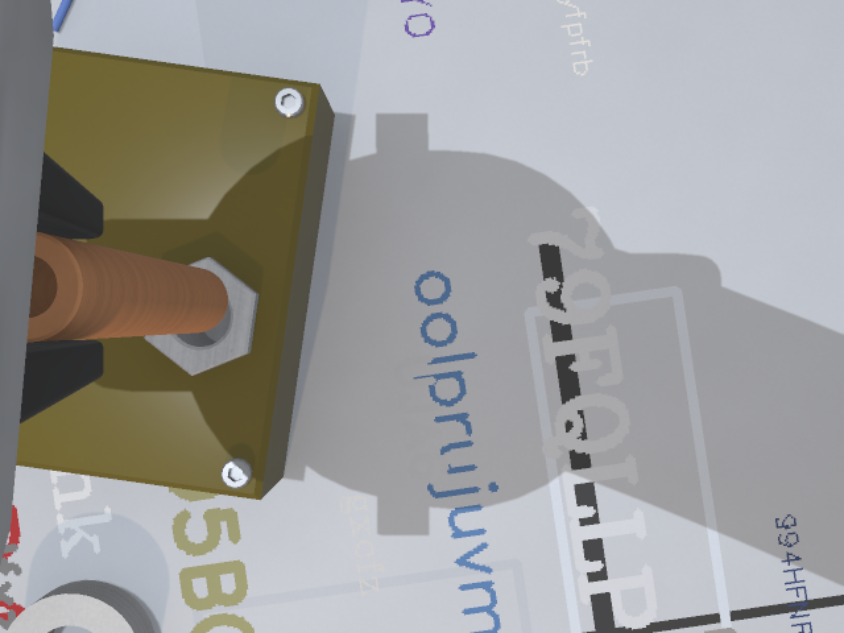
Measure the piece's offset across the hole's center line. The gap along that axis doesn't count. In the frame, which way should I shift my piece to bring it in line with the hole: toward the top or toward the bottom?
bottom
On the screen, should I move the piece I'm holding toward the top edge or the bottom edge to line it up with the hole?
bottom
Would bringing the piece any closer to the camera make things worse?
Yes
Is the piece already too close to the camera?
Yes
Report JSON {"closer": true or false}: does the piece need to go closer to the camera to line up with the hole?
{"closer": false}
